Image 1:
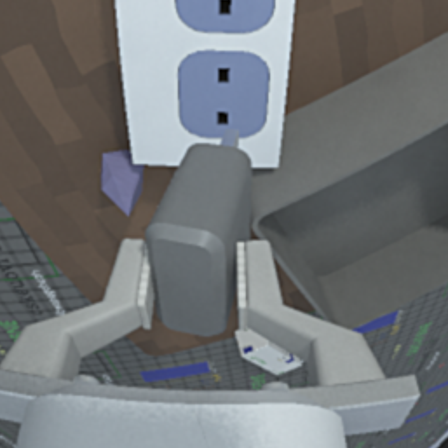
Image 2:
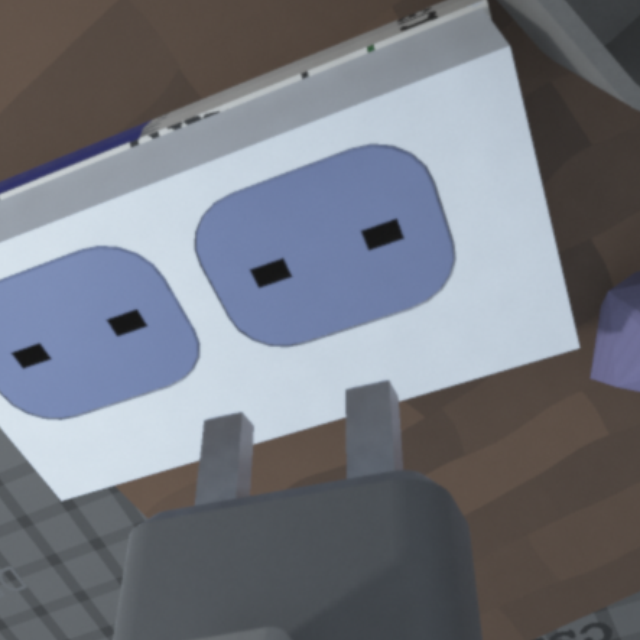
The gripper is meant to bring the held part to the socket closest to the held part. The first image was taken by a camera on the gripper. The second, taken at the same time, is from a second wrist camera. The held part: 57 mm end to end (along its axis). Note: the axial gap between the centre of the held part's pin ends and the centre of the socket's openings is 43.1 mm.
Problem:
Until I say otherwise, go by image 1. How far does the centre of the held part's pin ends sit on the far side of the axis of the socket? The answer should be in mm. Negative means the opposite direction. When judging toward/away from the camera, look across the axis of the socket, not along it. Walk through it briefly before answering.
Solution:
Image 1: tip at (232, 163), socket at (223, 97)
Image 2: tip at (298, 405), socket at (325, 254)
Let g be the gap along the axis, d the offset away from image 1's camera, and s the offset to the right in image 1
s ≈ 3.6 mm
In image 1 it looks 22.1 mm out along the axis: 0.61 g + 0.79 d - 0.01 s = 22.1
In image 2 it looks -6.1 mm across the axis (right is positive): 0.96 d - 0.27 s = -6.1
Solving: g = 43.2 mm, d = -5.3 mm
Answer: -5.3
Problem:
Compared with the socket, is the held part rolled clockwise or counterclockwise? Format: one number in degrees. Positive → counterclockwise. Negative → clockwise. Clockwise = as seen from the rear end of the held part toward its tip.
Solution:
2
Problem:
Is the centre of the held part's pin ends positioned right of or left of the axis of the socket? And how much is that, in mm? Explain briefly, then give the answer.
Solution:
Tip at (232, 163), socket at (223, 97)
Gap along the axis ≈ 43.1 mm
Pushed straight in, it lands at (232, 87)
Its miss has a component of 8.9 px right
Scale that way ≈ 2.5 px/mm
Offset = 8.9 / 2.5 = 3.6 mm
Answer: 3.6 mm right
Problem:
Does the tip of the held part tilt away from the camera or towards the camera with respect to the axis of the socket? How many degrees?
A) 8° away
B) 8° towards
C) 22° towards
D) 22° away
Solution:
A
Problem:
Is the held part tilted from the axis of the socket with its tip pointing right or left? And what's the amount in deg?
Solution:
12° right
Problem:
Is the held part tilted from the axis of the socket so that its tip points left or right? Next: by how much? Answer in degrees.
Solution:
12° right
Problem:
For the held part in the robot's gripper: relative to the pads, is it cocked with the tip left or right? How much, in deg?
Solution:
12° right
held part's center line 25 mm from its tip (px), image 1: (214, 212)
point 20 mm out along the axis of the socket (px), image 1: (222, 130)
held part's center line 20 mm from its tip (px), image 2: (295, 536)
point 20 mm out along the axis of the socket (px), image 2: (332, 317)
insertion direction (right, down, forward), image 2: [0.00, -0.60, 0.80]
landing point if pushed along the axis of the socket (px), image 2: (291, 248)
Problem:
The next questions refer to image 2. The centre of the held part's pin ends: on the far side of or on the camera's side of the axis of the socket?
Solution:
camera's side
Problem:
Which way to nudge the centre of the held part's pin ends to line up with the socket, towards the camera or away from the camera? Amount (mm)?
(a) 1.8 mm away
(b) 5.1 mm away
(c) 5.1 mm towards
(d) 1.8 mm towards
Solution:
a
